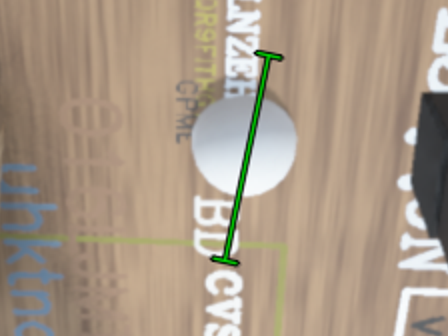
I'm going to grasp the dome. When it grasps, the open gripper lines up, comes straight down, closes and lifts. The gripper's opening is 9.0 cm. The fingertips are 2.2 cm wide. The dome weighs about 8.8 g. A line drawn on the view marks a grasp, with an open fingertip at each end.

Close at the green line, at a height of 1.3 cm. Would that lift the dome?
No.
